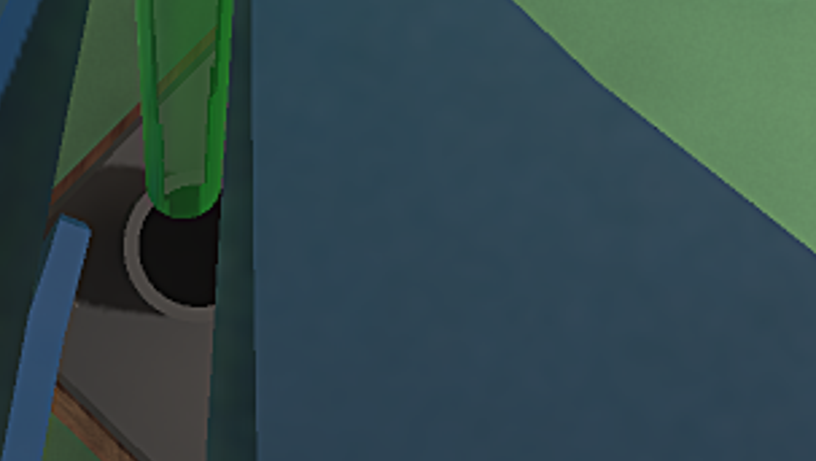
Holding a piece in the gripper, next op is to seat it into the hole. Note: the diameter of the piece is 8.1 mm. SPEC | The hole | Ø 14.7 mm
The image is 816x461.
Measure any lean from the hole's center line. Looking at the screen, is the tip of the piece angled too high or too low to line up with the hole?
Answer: Too low

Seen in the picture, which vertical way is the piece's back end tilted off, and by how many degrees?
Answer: Up, 15°

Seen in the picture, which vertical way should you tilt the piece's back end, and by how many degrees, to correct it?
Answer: Down, 15°

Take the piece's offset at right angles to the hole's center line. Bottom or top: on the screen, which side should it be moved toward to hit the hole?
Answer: bottom

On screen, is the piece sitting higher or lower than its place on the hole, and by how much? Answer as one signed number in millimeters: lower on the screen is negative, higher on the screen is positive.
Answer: +7 mm

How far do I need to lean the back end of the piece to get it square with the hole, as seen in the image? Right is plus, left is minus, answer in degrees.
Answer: 5°

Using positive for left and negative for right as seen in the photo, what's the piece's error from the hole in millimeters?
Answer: +4 mm

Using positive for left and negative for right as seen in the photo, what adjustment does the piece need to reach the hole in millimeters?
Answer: -4 mm

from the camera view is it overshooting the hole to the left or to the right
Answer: to the left
